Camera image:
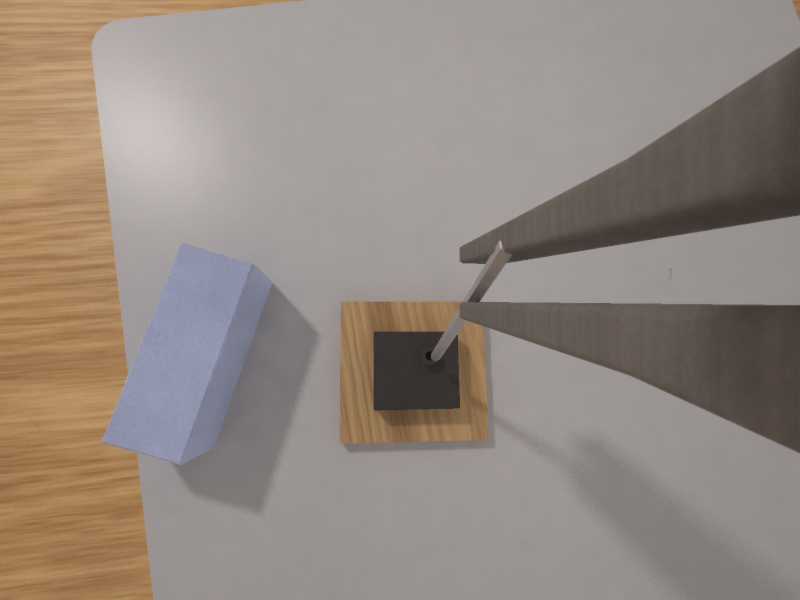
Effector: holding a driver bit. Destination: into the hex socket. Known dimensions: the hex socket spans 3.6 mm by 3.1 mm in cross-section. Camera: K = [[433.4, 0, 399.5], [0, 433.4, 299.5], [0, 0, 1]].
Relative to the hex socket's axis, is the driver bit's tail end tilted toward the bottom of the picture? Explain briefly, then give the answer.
Tip at [435, 356]
50 mm back along its center line: [477, 291]
If it were straight, that would be at [475, 350]
The difference has a component of 59.9 px toward the top of the picture
At about 4.64 px/mm, that's 59.9 / 4.64 = 12.9 mm
Its tail end leans asin(12.9 / 50) = 15° that way, so its tip points toward the bottom of the picture
Answer: no

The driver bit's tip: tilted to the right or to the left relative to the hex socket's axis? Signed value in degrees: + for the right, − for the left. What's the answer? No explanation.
-2

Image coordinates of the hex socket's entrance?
[430, 355]

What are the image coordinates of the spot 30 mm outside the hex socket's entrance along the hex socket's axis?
[447, 352]

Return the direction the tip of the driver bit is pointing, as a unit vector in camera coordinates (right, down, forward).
[-0.11, 0.41, 0.91]

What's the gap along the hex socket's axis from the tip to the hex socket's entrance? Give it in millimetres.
Unclear from nearly end-on: probably 0 to 13 mm. A look from the side would help.

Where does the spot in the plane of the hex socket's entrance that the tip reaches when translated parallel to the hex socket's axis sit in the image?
[432, 357]

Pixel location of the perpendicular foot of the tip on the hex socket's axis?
[432, 355]
